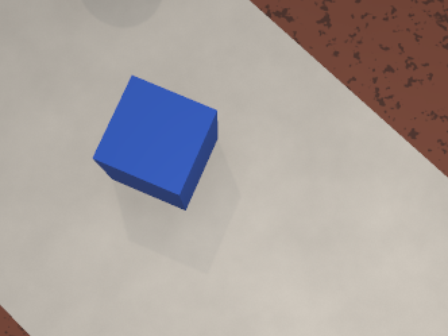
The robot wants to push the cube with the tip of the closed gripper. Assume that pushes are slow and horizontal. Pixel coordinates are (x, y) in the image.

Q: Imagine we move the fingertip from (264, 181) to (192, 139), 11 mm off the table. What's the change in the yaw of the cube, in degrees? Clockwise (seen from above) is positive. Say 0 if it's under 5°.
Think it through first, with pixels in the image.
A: In the image, it goes mostly left.
The center of mass is at (160, 147). Projected to the push's height, it's at (163, 154).
The push's line passes above the center of mass.
Pushing left, above the center of mass, turns it counterclockwise.
Answer: -26
